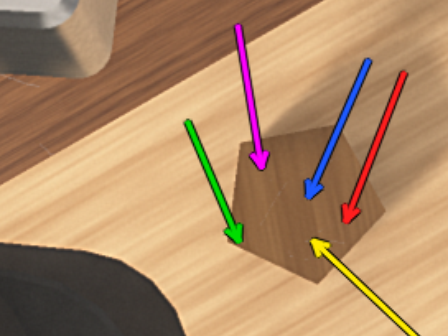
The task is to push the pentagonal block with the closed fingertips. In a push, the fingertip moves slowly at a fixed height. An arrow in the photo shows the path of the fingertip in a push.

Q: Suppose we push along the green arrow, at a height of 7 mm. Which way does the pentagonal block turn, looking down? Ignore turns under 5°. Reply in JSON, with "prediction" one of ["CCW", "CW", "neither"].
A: {"prediction": "CCW"}

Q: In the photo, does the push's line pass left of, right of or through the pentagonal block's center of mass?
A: Left of it

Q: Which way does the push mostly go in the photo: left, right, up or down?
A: down

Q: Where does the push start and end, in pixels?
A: From [187, 122] to [238, 240]
